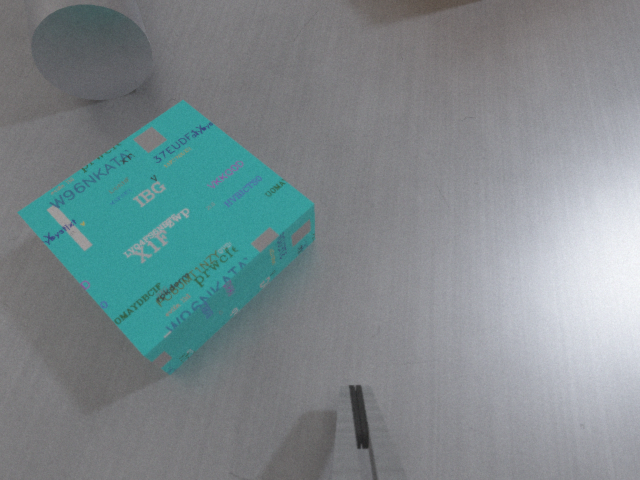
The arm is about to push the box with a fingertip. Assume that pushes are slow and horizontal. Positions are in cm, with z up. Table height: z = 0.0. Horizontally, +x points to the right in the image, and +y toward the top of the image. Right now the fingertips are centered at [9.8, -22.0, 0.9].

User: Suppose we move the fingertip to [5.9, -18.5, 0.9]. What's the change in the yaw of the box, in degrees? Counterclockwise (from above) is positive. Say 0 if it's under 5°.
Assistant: 0
